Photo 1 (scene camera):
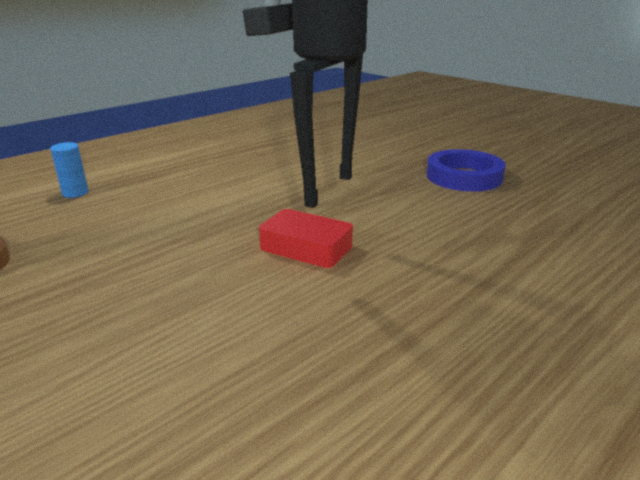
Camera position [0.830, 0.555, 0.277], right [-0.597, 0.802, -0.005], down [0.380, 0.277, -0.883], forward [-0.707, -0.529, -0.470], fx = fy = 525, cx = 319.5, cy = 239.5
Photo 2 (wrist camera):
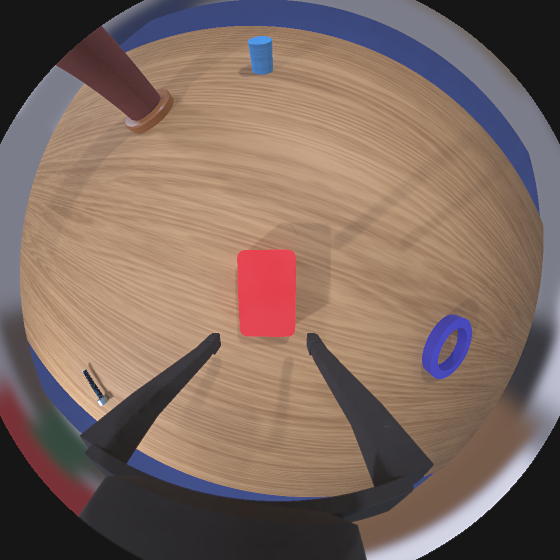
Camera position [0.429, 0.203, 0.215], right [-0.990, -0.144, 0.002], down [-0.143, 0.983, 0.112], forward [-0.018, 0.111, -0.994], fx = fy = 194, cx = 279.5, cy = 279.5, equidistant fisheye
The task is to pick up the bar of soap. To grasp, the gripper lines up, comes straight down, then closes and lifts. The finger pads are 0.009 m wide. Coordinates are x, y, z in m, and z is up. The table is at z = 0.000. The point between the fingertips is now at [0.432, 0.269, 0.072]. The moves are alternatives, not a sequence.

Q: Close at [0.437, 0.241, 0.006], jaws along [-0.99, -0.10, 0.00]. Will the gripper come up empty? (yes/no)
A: no

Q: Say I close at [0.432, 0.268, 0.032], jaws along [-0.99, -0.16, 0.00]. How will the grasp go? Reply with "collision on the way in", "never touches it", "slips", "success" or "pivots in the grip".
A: never touches it

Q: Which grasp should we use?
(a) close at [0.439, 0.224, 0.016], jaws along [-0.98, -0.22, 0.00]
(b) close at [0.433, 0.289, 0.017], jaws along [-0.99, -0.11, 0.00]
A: (a)

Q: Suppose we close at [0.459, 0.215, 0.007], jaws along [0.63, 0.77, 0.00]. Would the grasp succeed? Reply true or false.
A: false

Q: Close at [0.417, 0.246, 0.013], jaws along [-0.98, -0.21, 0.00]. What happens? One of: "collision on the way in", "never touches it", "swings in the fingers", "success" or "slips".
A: collision on the way in

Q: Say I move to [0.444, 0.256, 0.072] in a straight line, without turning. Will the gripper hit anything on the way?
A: No

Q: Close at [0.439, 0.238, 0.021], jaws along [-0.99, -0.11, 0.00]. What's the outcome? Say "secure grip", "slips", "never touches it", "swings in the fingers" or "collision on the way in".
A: secure grip

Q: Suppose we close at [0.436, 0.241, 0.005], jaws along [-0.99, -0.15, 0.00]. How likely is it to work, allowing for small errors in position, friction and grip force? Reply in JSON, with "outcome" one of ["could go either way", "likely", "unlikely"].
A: {"outcome": "likely"}

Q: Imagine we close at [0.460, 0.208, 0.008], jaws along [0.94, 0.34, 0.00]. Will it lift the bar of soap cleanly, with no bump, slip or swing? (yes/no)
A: no

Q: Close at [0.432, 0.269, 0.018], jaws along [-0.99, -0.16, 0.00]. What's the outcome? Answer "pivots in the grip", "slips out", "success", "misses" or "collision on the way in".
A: success
